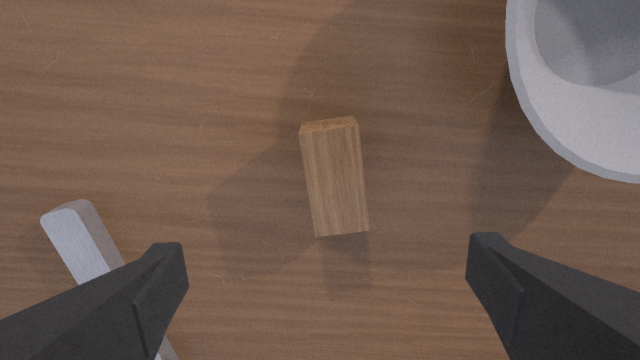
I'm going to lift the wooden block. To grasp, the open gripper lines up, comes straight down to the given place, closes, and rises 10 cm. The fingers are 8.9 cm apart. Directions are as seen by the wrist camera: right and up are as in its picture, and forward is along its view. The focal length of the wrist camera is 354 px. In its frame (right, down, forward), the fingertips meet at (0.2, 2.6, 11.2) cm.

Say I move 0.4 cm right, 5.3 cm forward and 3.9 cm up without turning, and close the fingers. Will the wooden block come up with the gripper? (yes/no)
yes

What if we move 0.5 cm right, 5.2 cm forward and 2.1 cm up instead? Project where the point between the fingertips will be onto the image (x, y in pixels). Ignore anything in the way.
(335, 190)
